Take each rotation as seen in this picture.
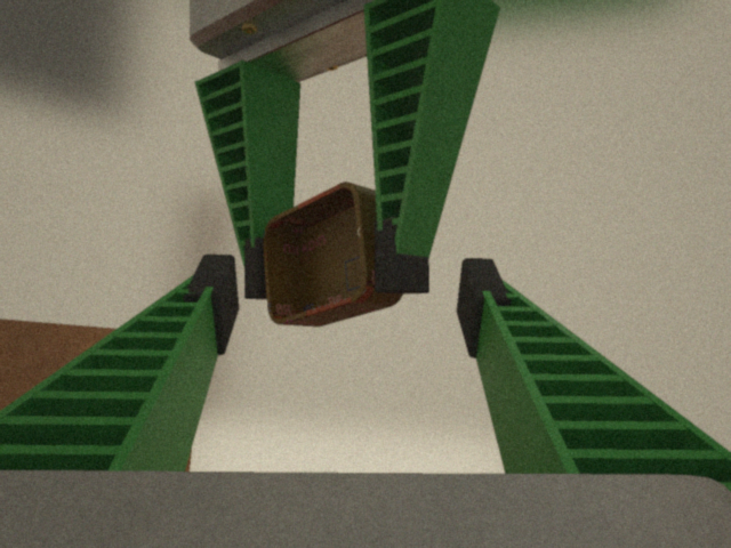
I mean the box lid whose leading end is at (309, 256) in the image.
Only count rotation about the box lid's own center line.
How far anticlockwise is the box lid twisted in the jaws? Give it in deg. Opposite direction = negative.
10

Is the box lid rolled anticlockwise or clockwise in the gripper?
anticlockwise
